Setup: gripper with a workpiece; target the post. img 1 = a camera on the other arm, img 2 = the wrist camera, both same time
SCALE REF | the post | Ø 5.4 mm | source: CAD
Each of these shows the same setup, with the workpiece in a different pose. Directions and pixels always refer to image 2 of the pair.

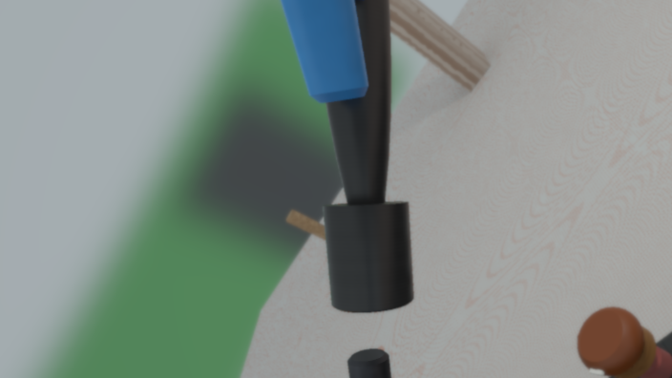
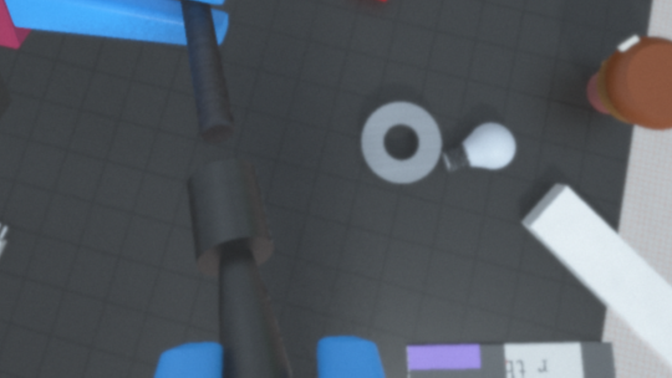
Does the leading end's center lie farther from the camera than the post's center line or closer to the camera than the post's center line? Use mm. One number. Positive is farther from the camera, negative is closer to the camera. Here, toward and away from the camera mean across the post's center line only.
1.5

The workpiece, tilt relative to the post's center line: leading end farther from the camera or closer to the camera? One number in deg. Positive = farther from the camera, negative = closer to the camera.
-2

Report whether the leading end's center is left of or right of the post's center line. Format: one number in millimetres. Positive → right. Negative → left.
-0.5

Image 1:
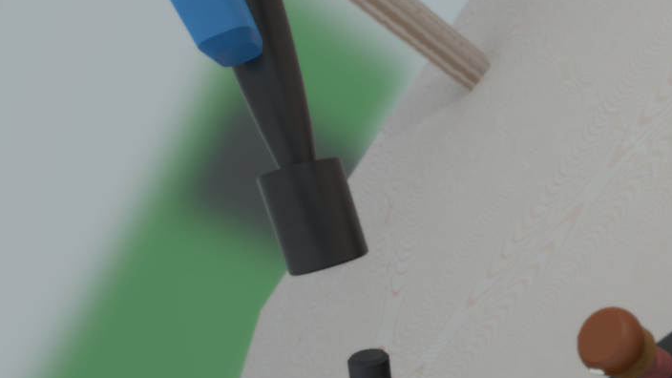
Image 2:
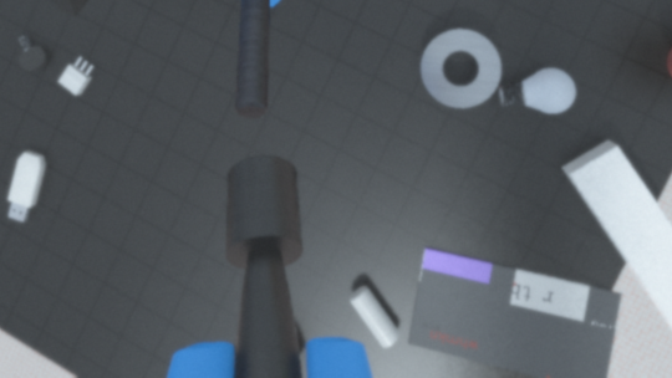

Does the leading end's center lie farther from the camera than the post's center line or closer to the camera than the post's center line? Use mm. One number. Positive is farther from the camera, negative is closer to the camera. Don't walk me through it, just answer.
-3.6

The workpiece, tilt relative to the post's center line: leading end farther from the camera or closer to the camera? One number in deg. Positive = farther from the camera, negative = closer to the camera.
11

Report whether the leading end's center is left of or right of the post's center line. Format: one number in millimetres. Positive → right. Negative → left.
2.1

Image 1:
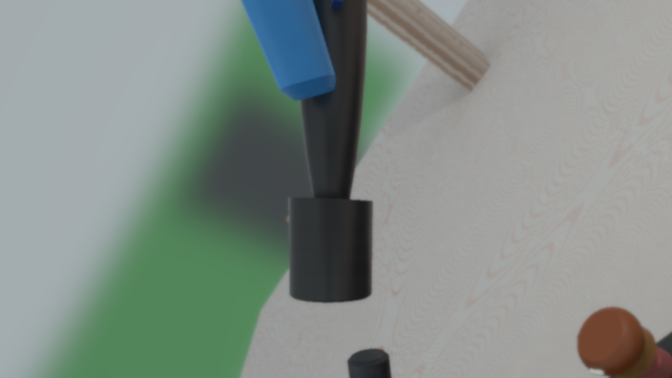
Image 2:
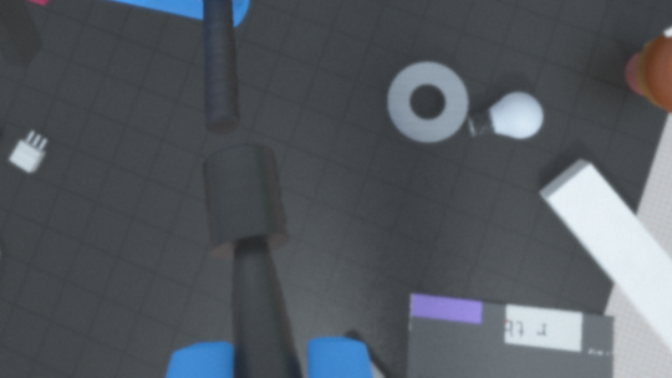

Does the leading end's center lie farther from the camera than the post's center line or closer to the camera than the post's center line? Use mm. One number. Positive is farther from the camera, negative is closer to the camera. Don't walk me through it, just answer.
-3.9

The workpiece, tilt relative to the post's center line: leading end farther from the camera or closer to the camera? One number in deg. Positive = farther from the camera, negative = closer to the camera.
-7

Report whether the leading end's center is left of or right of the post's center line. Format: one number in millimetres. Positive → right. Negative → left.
2.1
